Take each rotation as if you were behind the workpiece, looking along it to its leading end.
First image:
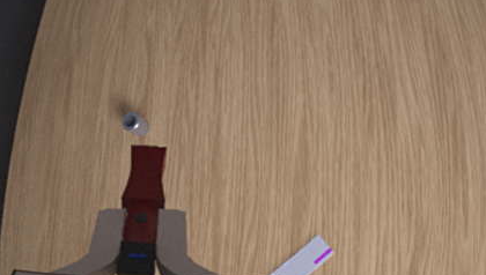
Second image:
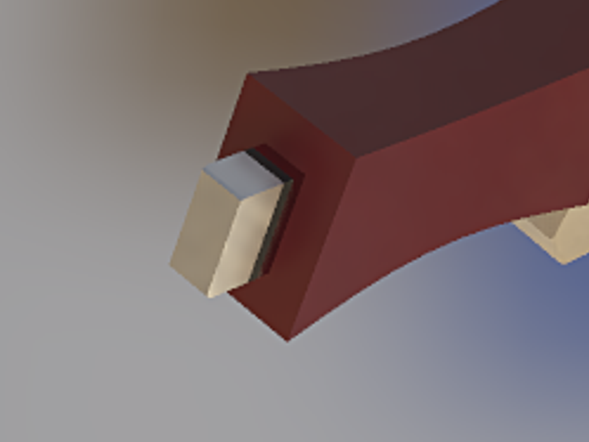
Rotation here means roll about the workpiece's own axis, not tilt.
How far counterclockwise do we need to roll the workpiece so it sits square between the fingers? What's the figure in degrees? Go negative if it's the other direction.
4
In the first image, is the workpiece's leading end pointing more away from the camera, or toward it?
Away
